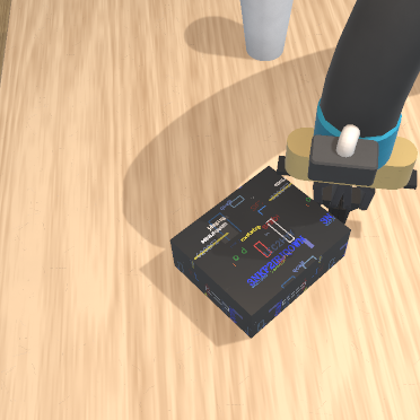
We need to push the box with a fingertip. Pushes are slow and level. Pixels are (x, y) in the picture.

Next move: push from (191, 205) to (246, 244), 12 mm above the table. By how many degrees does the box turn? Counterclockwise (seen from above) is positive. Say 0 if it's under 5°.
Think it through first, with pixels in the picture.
In the picture, it goes mostly right.
The center of mass is at (260, 248). Projected to the push's height, it's at (260, 254).
The push's line passes through the center of mass.
Pushing right, through the center of mass, slides it with almost no turn.
Answer: 0
